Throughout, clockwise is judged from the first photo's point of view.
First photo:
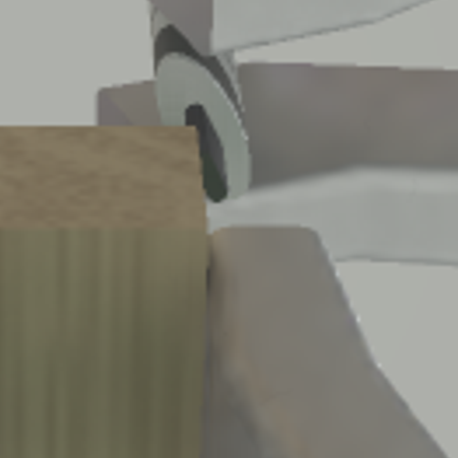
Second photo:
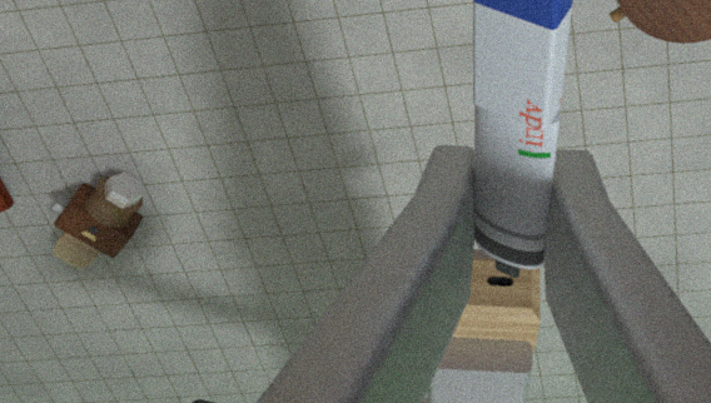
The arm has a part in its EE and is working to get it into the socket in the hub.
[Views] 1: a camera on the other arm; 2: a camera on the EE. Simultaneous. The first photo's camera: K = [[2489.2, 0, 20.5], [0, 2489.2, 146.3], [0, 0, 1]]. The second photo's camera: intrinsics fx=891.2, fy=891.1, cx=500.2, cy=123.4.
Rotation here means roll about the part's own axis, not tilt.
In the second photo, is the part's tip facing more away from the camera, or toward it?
Away
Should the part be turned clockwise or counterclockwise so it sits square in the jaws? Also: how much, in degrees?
Clockwise, 25 degrees
